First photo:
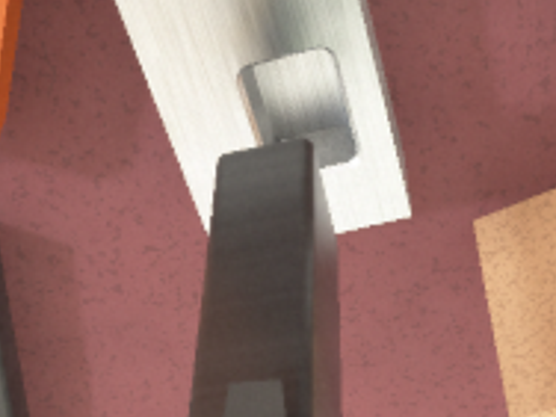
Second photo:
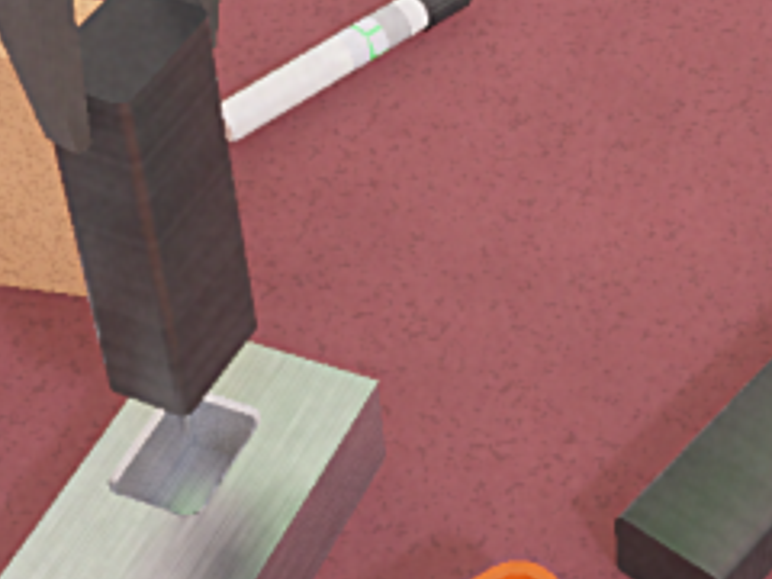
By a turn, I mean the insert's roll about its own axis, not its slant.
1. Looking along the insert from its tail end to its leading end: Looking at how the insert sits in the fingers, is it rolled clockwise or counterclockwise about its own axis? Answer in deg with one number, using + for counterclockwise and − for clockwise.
9
